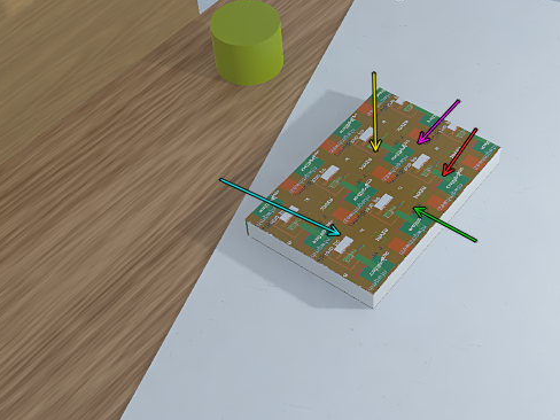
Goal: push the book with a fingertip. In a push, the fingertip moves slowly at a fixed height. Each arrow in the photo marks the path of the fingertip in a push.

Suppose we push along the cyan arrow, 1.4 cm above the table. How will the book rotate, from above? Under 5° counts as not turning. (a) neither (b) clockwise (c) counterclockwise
c

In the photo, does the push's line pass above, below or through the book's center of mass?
Below it

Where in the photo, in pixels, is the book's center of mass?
[376, 190]

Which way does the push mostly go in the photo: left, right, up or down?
right
